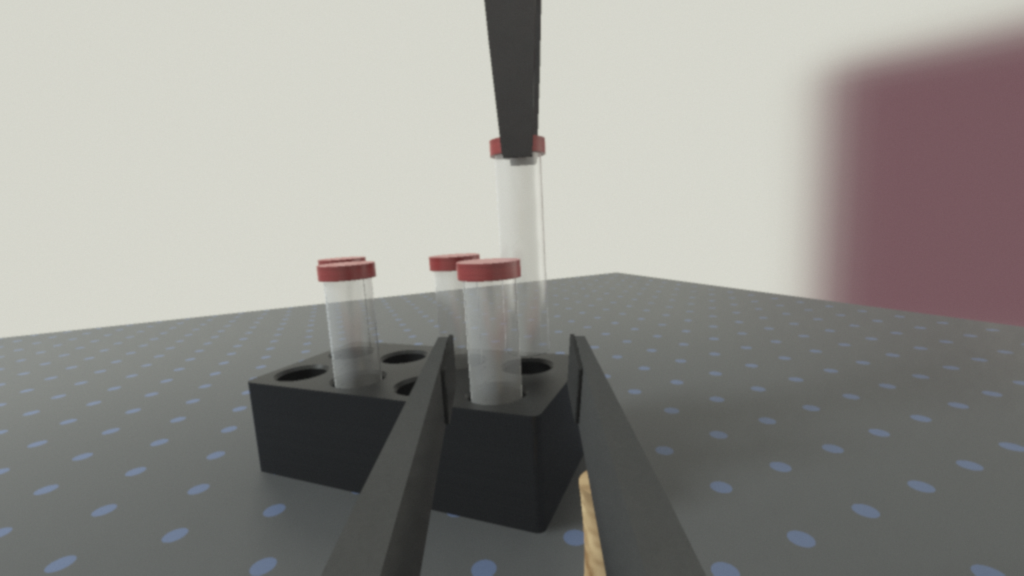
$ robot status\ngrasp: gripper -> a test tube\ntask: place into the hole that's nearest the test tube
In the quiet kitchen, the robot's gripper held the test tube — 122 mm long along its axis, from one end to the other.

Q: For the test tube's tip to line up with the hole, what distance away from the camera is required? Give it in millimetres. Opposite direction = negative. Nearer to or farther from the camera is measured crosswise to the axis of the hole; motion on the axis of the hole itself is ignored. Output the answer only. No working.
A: -0.6
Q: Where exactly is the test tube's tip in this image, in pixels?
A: (527, 351)
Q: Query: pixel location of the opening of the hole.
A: (527, 365)
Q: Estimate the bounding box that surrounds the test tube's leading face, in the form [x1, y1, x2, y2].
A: [508, 345, 547, 356]
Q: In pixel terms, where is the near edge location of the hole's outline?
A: (527, 373)
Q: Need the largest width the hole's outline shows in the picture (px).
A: 47 px
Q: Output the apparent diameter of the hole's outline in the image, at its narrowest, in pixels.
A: 15 px
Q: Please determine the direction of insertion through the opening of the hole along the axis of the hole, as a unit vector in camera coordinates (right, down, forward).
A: [0.05, 0.99, 0.15]
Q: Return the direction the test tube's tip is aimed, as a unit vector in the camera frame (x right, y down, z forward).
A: [0.05, 0.99, 0.15]
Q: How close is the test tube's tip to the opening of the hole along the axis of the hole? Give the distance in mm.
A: 9.0 mm
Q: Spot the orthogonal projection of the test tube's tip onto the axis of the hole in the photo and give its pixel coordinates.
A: (526, 351)
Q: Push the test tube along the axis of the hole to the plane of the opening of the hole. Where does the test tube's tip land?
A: (528, 365)
